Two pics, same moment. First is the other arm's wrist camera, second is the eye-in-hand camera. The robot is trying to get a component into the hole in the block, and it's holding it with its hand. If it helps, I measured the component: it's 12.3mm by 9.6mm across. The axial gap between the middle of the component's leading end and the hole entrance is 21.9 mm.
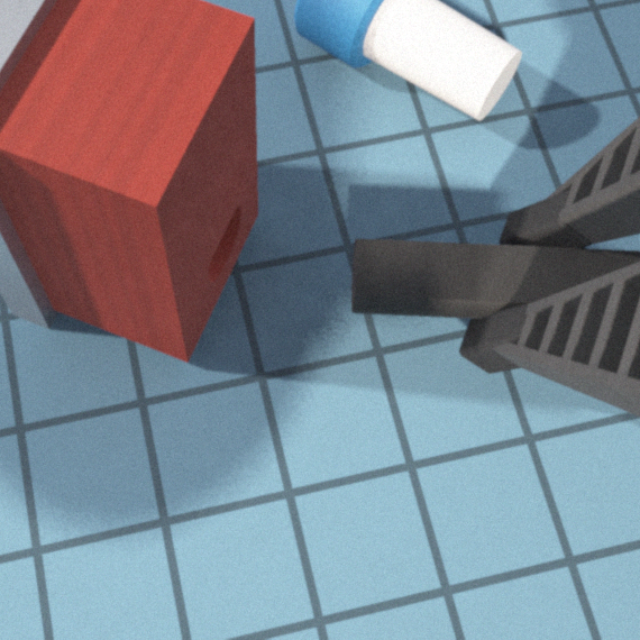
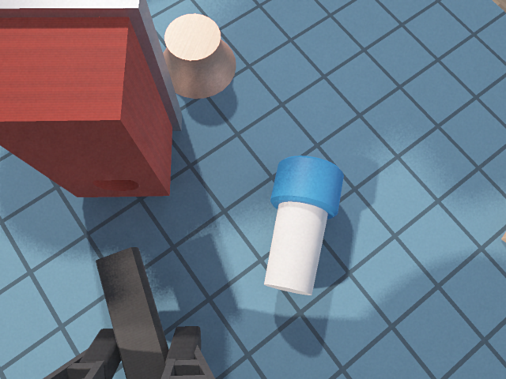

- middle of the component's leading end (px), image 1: x=353, y=275
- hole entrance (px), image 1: x=225, y=244
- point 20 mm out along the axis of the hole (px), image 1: x=337, y=286
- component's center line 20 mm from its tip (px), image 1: x=476, y=281
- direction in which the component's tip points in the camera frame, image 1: [-1.00, -0.04, 0.02]
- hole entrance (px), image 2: x=116, y=184
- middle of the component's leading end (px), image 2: x=117, y=255
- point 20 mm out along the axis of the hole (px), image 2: x=111, y=249
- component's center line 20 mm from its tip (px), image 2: x=136, y=323
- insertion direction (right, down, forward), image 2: [-0.03, -0.95, 0.30]
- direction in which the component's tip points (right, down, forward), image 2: [-0.36, -0.89, 0.28]
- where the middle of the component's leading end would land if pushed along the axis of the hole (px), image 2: x=123, y=183
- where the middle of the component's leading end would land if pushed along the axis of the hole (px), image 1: x=230, y=230

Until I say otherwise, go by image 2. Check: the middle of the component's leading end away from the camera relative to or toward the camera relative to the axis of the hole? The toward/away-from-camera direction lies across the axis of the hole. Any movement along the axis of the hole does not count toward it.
toward

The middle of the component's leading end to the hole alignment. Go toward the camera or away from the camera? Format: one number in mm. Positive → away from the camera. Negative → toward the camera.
1.6

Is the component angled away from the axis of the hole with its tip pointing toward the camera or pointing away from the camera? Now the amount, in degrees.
7 degrees away

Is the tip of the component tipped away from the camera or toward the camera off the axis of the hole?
away

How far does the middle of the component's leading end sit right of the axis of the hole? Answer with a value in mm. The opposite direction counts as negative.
1.9

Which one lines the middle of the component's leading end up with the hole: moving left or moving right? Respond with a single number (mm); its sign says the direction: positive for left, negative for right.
1.9

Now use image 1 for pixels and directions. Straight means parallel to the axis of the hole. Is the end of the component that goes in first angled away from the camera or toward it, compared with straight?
toward

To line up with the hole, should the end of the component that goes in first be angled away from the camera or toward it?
away
